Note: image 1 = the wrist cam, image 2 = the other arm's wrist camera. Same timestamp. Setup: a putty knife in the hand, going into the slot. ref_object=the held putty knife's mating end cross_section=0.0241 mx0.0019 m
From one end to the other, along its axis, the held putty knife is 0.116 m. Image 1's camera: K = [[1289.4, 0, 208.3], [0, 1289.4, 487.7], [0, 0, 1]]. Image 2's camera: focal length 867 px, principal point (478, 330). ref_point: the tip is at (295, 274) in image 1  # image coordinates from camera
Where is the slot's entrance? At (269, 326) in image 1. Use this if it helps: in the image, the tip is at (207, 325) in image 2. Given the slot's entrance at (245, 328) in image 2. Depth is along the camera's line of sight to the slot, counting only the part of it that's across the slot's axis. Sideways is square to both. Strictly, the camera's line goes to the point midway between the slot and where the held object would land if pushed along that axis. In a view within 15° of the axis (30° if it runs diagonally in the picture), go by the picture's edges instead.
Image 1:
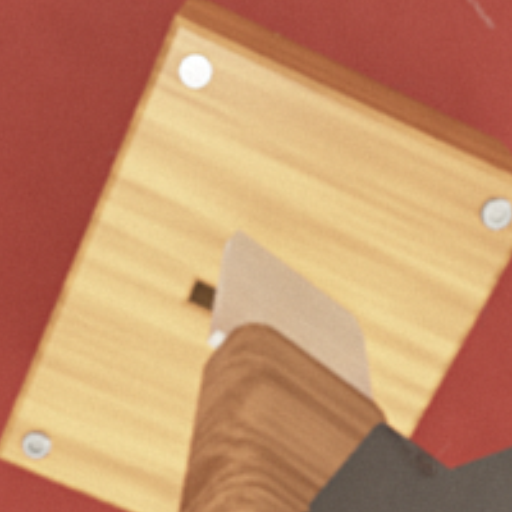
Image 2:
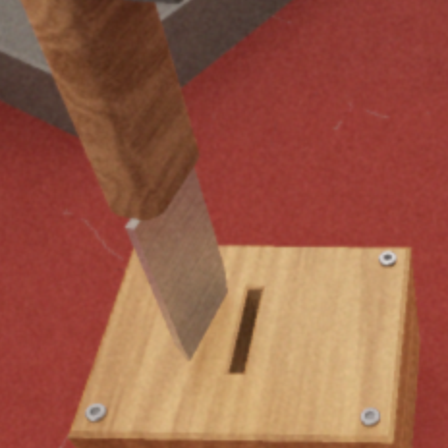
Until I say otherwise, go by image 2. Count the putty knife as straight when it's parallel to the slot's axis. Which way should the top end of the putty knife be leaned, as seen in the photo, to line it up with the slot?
Left
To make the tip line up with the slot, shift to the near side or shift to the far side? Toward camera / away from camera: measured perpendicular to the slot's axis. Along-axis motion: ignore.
Near side
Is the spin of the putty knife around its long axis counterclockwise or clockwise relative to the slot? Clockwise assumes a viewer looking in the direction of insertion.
Clockwise
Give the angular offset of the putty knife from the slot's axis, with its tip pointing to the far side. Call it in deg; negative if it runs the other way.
1
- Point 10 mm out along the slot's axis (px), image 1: (268, 347)
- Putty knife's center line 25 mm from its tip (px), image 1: (295, 332)
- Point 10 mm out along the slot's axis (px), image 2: (236, 302)
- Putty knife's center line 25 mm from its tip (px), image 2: (183, 257)
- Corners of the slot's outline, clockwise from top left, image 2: (247, 287), (262, 287), (243, 372), (227, 371)
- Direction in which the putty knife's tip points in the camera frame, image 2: [-0.04, 0.60, 0.80]
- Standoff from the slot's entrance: 0.8 mm
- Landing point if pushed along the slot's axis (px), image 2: (208, 327)
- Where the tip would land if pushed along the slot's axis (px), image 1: (295, 273)
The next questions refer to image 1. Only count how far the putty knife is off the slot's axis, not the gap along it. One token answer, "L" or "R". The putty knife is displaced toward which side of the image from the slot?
R
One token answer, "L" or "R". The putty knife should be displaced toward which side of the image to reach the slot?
L
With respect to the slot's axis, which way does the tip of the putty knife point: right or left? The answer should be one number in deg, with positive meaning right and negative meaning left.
1
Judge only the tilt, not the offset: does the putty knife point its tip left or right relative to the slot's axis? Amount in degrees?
1° right
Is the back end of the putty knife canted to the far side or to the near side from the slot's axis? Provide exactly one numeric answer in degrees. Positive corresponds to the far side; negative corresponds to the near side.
2
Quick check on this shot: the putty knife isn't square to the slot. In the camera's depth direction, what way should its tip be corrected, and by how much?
Away from the camera, 2°
